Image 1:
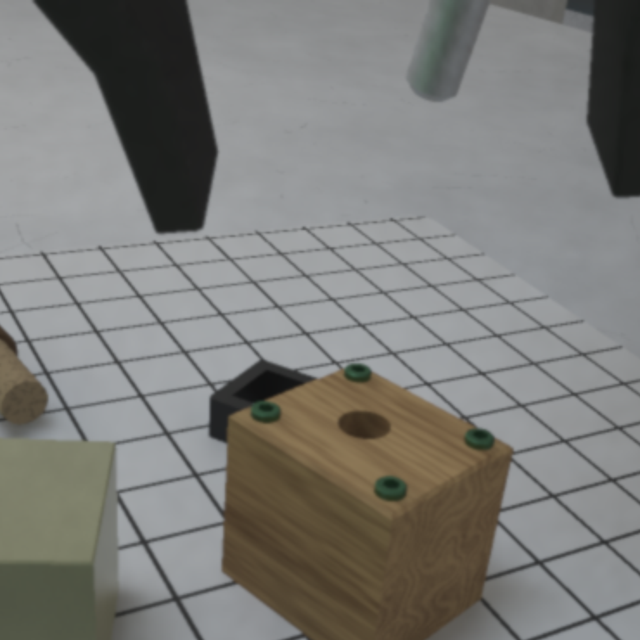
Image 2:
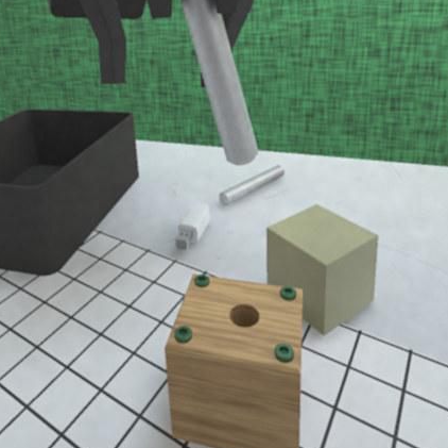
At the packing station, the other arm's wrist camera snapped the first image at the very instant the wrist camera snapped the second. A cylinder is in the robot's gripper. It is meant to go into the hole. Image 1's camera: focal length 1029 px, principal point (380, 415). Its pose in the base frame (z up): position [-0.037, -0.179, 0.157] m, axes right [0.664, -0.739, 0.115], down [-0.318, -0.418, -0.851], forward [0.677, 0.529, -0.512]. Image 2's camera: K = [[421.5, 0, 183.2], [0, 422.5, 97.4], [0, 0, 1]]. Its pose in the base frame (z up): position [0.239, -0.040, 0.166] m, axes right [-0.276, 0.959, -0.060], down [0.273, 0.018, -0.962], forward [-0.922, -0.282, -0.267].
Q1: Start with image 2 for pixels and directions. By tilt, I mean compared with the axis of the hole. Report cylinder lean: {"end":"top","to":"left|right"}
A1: {"end":"top","to":"left"}
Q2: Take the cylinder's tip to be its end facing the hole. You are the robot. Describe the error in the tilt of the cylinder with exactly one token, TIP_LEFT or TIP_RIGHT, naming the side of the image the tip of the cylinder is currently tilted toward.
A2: TIP_RIGHT
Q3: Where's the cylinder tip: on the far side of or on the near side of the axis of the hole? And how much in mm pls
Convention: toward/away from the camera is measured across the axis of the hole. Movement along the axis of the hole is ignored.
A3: 10.2 mm to the near side
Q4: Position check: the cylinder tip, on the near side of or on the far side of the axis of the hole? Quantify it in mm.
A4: 10.2 mm to the near side
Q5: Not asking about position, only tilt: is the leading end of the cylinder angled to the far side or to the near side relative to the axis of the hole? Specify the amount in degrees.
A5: 2° to the near side
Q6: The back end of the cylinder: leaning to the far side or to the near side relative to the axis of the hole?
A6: Far side
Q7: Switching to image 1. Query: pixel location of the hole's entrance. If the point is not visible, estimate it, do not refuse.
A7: (364, 424)
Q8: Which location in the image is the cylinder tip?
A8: (428, 93)
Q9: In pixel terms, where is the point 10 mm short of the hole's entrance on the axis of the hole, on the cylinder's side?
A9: (369, 383)
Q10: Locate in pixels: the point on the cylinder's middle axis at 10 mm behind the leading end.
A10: (445, 42)
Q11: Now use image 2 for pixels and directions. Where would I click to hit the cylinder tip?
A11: (243, 160)
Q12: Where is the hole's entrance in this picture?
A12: (244, 315)
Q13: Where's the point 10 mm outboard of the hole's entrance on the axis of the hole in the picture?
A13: (243, 293)
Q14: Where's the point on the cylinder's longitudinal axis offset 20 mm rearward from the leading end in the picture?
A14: (227, 100)
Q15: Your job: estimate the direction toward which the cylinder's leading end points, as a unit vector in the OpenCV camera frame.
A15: [0.28, 0.94, 0.19]
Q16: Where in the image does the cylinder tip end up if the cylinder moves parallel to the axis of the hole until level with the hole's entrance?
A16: (248, 337)
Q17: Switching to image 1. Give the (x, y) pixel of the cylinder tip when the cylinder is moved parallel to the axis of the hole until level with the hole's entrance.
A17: (385, 404)
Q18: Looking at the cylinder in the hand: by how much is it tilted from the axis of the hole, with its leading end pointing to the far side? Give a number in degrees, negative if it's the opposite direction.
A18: 9
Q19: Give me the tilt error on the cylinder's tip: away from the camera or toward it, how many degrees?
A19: Away from the camera, 9°
